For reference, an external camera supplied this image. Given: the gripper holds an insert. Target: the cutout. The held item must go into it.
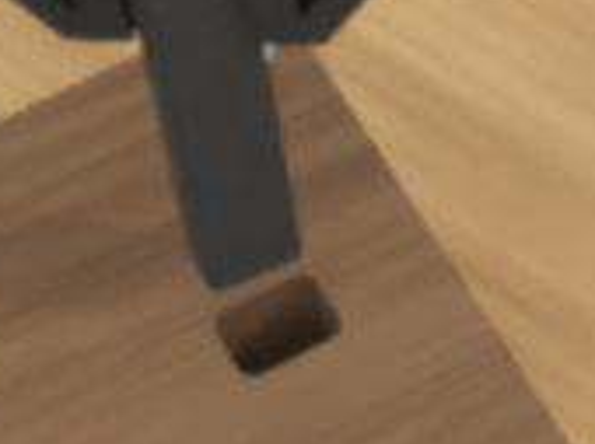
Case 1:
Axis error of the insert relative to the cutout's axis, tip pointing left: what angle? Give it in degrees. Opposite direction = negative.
+2
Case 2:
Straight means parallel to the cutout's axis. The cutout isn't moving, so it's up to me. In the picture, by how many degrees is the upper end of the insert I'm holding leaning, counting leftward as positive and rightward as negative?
-2°
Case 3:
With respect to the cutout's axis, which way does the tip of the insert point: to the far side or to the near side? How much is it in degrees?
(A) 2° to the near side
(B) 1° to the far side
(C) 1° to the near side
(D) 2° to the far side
A
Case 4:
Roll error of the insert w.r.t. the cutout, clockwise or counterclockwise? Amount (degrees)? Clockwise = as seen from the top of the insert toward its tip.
Clockwise, 3°
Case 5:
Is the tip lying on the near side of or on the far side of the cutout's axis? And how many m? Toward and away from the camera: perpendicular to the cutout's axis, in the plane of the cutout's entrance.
Far side, 0.0035 m
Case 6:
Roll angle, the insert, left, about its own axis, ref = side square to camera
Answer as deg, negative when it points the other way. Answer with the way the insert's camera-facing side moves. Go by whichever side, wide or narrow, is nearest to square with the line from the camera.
-13
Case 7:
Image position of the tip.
(245, 249)
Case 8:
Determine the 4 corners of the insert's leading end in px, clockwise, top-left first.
(184, 242), (278, 203), (306, 256), (211, 295)
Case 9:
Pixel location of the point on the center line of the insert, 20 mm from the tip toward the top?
(214, 103)
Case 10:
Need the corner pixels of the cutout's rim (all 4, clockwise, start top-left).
(207, 319), (309, 268), (347, 330), (244, 383)
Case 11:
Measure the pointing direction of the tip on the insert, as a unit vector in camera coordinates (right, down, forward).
[0.00, 0.55, 0.84]
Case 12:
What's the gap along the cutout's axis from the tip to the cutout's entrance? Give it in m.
0.0070 m
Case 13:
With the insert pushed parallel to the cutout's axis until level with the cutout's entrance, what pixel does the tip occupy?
(257, 292)
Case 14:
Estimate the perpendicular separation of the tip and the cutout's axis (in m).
0.0036 m
